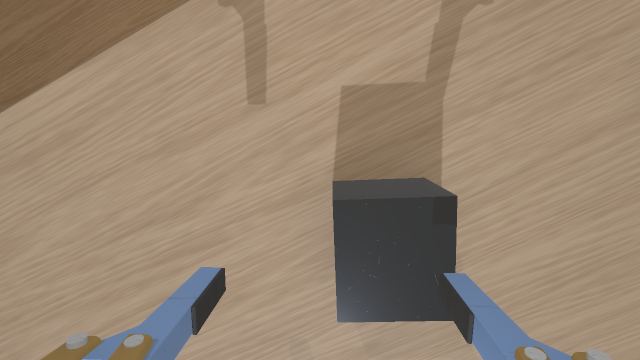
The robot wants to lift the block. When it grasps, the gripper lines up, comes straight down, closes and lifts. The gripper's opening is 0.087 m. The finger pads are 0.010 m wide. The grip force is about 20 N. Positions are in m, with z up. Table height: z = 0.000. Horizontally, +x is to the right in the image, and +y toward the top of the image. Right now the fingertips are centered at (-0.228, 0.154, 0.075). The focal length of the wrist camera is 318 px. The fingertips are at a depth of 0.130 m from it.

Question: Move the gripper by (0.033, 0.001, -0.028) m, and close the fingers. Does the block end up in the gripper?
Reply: Yes

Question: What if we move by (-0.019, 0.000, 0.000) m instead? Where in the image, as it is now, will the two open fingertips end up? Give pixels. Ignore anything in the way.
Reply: (180, 278) and (391, 283)
